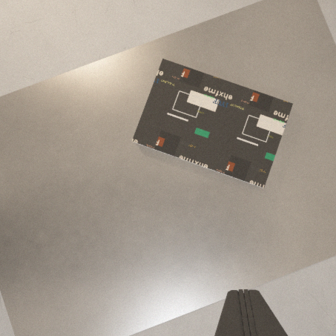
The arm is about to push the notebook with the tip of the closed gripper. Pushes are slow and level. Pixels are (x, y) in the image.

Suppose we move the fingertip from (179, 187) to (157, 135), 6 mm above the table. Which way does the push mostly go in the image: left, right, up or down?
up

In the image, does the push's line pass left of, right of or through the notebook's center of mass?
Left of it

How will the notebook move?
It slides, and turns clockwise by about 15° (seen from above).
